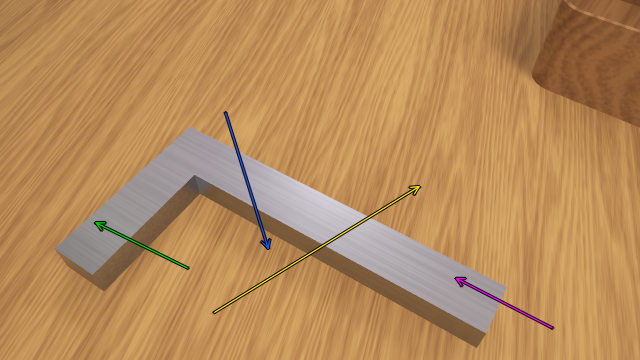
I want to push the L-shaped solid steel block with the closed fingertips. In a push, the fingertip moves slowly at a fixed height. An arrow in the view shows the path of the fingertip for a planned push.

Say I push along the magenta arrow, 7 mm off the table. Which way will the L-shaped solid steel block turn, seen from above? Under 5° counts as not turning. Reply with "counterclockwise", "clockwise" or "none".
none
